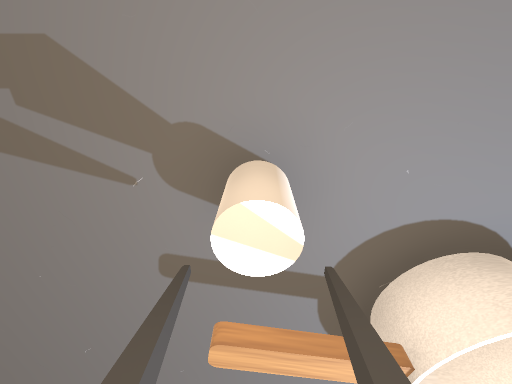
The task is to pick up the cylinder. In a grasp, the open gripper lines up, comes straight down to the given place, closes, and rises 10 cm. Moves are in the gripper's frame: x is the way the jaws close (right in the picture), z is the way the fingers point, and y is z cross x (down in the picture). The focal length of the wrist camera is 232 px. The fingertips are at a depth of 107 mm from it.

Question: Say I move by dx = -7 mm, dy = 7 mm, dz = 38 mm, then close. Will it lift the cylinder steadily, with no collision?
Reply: No.
